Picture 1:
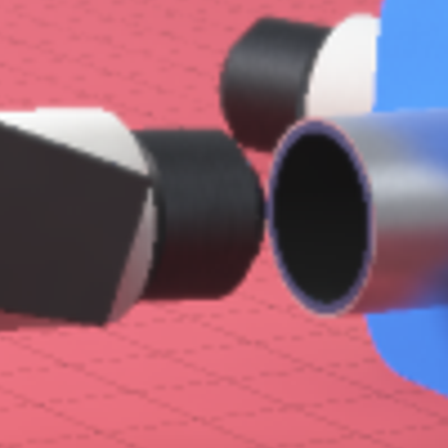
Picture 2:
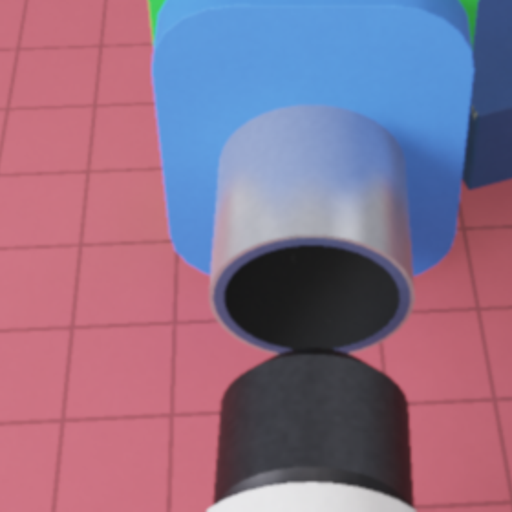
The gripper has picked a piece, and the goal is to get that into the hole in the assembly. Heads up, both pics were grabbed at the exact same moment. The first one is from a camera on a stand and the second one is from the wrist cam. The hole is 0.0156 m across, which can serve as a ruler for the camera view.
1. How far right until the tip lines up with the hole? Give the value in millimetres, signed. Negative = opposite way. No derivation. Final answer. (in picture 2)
-0.3
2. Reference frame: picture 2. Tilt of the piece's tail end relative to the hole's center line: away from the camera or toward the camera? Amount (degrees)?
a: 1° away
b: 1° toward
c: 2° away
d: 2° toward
d
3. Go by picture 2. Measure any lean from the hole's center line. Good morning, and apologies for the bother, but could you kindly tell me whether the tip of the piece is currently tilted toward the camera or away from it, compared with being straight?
Away
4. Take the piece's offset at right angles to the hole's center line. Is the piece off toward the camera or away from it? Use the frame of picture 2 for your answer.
toward
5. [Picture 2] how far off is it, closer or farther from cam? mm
closer, 1.2 mm
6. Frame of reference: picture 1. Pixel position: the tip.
[234, 212]
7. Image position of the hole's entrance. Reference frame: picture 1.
[320, 217]
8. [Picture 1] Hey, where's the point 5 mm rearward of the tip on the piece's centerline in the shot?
[186, 214]
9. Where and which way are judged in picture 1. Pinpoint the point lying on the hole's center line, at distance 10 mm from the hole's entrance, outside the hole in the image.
[226, 225]
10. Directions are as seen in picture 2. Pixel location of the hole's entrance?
[311, 299]
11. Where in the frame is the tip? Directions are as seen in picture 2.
[314, 387]
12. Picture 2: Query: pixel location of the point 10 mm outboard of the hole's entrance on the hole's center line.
[311, 401]
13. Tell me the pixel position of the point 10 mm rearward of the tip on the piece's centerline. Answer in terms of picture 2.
[313, 501]
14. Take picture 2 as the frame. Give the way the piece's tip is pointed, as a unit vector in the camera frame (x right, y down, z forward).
[0.01, -0.61, 0.79]
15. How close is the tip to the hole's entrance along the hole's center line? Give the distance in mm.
9.4 mm
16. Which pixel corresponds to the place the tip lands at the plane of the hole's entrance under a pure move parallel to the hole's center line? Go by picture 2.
[314, 291]
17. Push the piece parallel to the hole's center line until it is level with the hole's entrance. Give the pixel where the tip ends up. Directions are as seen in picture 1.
[322, 205]
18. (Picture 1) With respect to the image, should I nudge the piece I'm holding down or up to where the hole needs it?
down
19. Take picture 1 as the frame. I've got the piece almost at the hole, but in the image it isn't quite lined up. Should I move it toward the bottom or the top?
bottom
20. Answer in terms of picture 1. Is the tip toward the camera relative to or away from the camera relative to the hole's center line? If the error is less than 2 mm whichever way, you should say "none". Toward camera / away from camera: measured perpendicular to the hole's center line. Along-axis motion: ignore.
none
